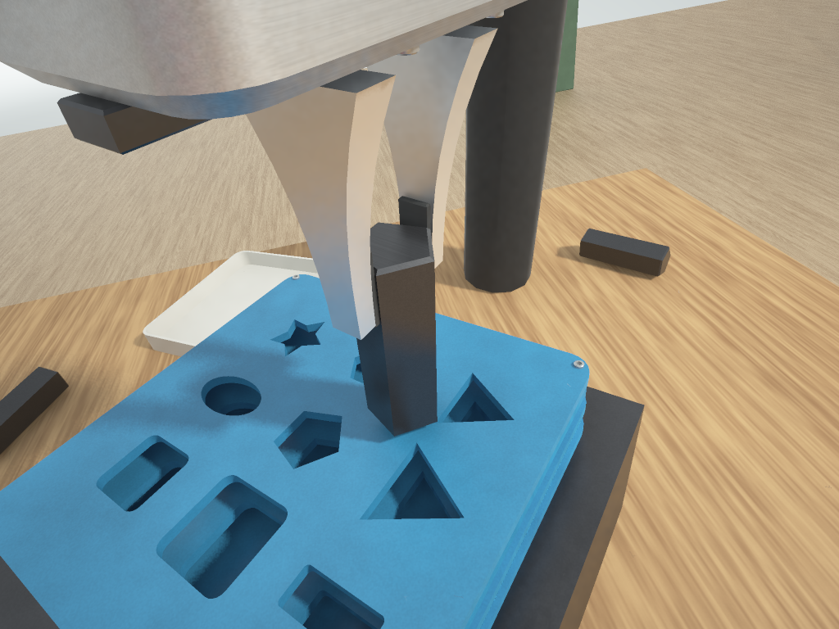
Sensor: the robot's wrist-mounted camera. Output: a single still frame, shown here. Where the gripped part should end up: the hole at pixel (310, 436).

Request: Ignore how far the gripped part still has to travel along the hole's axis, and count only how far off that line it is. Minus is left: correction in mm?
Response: -38.0 mm
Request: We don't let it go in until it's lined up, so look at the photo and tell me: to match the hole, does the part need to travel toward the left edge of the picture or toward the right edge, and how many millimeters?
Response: Toward the left edge, 38.0 mm
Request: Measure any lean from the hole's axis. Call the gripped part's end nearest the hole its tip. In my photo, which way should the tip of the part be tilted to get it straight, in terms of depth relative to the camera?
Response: Toward the camera
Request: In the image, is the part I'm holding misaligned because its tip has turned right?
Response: No
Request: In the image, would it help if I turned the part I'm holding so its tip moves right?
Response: Yes
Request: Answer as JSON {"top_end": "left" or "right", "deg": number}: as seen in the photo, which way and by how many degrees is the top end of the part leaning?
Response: {"top_end": "right", "deg": 4}
